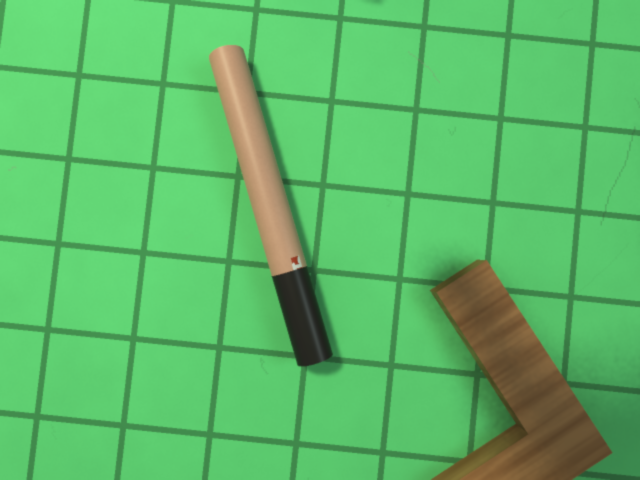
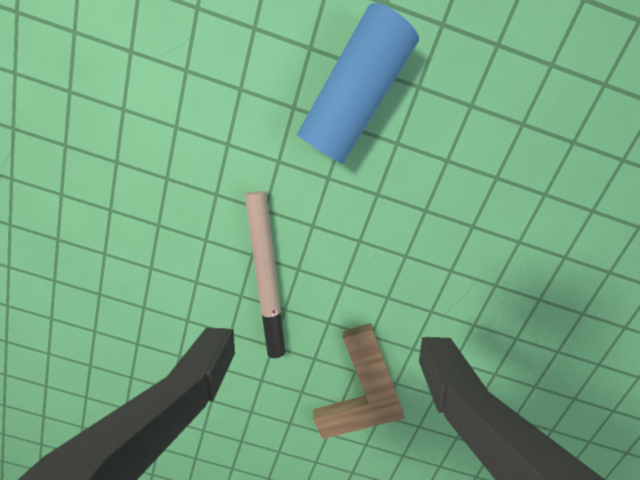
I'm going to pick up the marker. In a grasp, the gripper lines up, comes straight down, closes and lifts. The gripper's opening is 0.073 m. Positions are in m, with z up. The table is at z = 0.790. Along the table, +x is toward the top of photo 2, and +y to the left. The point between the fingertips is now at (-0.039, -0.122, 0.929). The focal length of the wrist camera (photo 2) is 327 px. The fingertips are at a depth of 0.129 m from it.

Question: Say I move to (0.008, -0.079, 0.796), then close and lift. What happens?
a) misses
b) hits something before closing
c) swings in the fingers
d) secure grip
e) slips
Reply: a

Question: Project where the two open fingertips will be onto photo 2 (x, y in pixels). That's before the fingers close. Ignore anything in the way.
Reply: (223, 180) and (321, 182)

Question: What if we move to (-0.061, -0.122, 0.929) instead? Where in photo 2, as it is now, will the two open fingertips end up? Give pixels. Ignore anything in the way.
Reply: (238, 385) and (415, 393)

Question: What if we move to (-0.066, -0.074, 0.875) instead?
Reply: (182, 325) and (307, 330)

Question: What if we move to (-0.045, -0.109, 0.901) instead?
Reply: (225, 318) and (377, 324)

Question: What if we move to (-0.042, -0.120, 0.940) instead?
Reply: (220, 366) and (421, 376)

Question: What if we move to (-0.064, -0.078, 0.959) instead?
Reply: (84, 454) and (300, 466)

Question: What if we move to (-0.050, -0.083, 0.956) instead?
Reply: (95, 413) and (315, 424)
